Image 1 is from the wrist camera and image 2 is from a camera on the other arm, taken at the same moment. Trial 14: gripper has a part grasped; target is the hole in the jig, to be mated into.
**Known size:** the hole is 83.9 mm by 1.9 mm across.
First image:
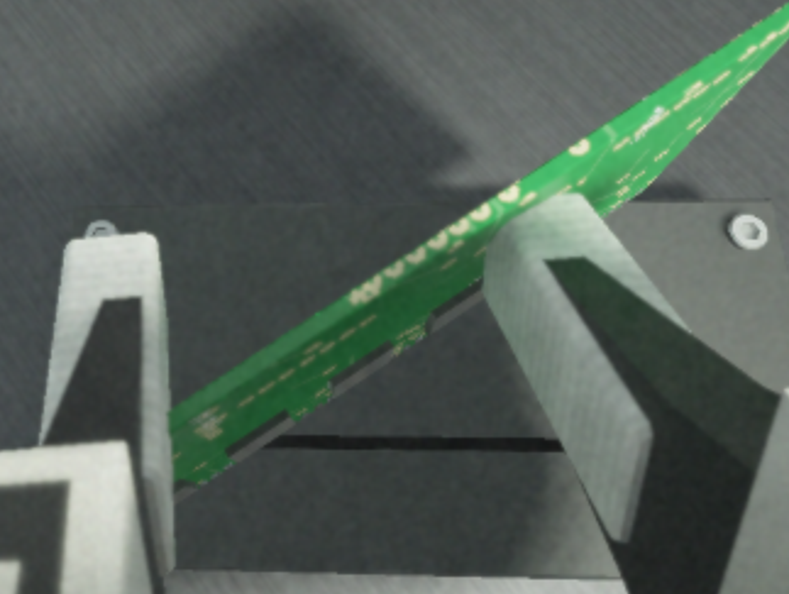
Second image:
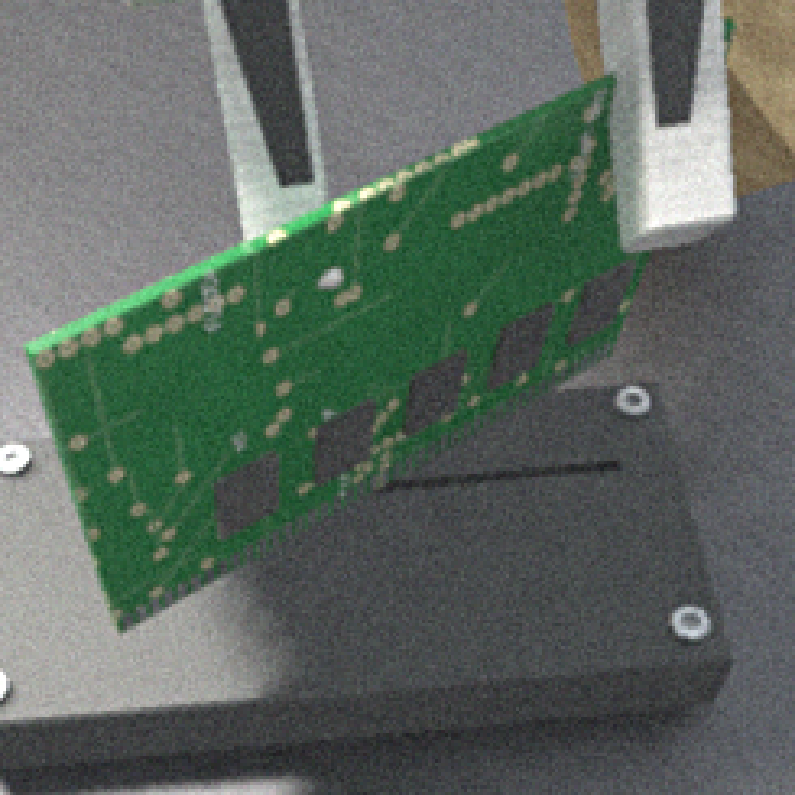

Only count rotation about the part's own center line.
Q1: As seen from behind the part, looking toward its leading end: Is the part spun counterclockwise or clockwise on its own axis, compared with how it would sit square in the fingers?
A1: counterclockwise
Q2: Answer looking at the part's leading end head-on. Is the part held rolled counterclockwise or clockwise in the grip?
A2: clockwise
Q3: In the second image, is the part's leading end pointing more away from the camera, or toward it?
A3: away
